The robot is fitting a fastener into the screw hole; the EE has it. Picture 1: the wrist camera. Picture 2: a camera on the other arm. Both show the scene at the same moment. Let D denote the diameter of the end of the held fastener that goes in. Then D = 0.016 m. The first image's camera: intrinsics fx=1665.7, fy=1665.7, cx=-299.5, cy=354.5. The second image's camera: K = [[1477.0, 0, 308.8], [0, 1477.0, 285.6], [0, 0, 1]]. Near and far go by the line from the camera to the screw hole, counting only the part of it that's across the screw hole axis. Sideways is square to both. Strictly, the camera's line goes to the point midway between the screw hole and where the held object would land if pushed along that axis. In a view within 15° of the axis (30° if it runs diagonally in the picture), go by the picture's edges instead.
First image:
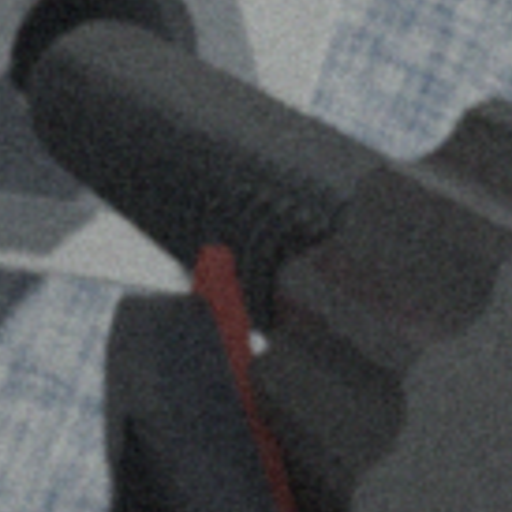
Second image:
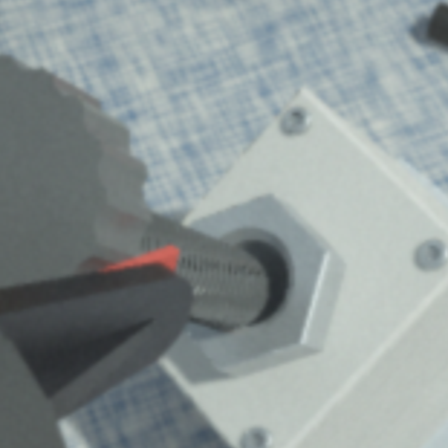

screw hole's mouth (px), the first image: (95, 62)
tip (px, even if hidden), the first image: (98, 95)
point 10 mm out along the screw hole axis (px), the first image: (114, 83)
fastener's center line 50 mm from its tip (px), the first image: (312, 239)
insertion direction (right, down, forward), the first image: [0.03, -0.36, 0.93]
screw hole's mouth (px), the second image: (244, 280)
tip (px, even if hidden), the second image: (230, 290)
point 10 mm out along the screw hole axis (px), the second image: (221, 270)
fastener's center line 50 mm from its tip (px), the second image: (120, 251)
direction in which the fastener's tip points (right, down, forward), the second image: [0.30, 0.13, 0.95]
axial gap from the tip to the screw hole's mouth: 2.6 mm
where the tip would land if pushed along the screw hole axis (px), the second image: (236, 292)
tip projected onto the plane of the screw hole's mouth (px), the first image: (93, 89)
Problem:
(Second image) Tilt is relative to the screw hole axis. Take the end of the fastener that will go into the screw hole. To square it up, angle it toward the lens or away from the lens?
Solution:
Toward the lens
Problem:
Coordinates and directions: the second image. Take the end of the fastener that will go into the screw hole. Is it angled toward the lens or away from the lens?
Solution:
Away from the lens
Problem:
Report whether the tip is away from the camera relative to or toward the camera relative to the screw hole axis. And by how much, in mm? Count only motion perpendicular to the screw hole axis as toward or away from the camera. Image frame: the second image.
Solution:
away, 0.5 mm
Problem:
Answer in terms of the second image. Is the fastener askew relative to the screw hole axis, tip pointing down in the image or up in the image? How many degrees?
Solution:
up, 1°
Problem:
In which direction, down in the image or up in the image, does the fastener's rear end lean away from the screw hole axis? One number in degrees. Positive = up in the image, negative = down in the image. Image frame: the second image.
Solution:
-1
